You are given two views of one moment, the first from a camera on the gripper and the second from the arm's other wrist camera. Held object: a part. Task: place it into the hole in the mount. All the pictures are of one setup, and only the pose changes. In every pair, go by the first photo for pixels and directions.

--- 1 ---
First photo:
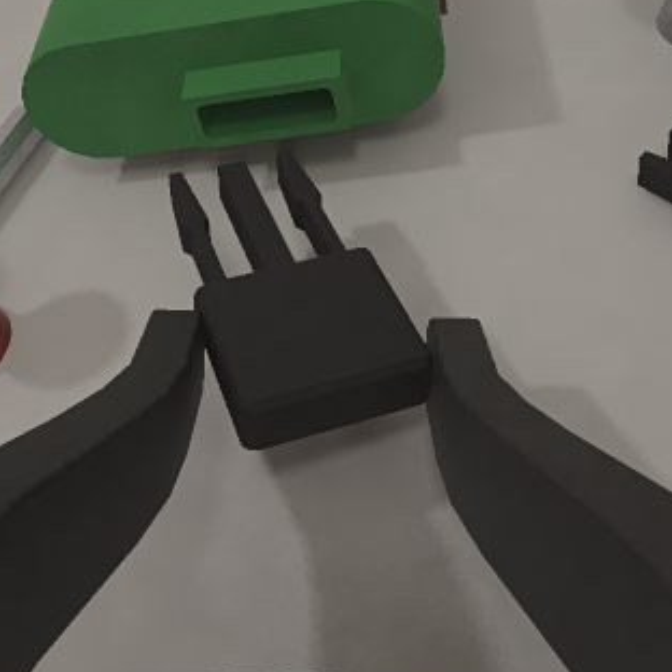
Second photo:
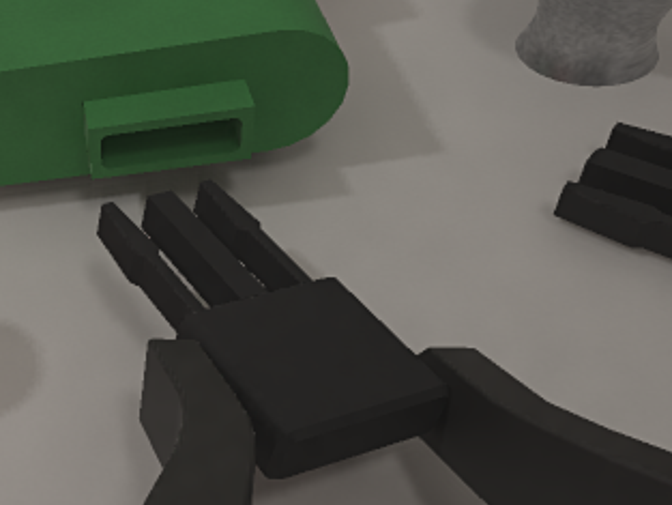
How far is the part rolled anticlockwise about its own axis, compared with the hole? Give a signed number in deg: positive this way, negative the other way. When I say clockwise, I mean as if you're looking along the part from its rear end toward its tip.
-12

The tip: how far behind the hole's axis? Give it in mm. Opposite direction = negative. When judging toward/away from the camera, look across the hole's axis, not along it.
1.5

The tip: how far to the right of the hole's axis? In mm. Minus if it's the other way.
-4.9
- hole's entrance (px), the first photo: (267, 114)

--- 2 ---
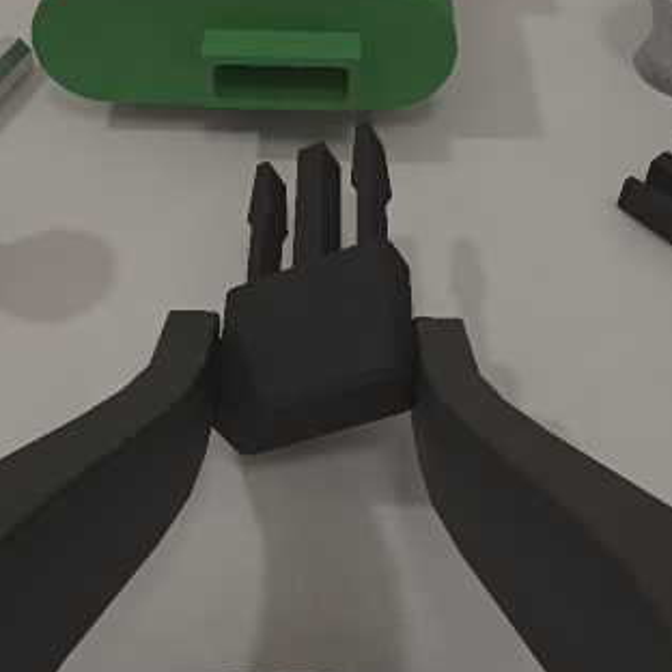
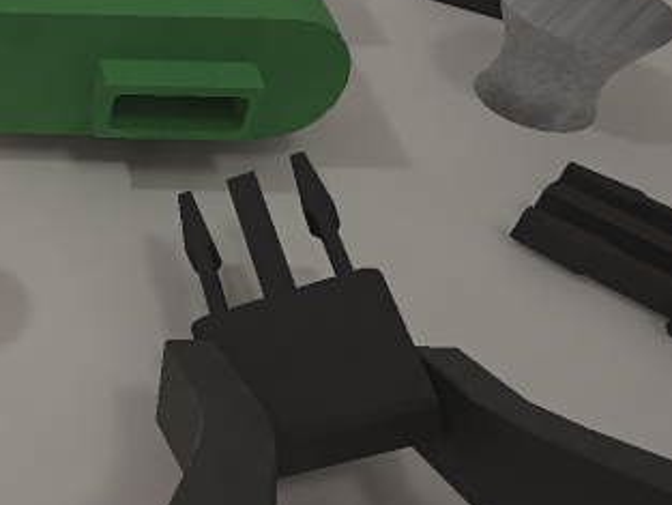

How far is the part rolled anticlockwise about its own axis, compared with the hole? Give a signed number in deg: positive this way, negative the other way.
29

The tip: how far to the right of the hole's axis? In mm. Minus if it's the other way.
7.1
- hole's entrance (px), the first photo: (280, 83)
